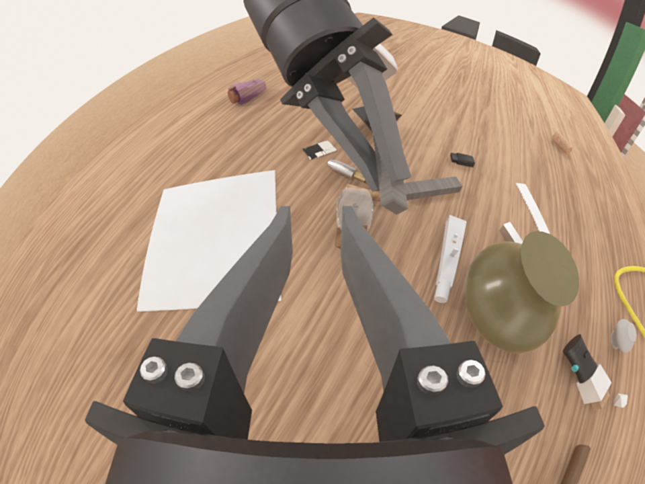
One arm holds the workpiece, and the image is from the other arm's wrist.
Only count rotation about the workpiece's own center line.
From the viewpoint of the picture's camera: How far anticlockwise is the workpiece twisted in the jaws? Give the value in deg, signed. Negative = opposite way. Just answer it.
4
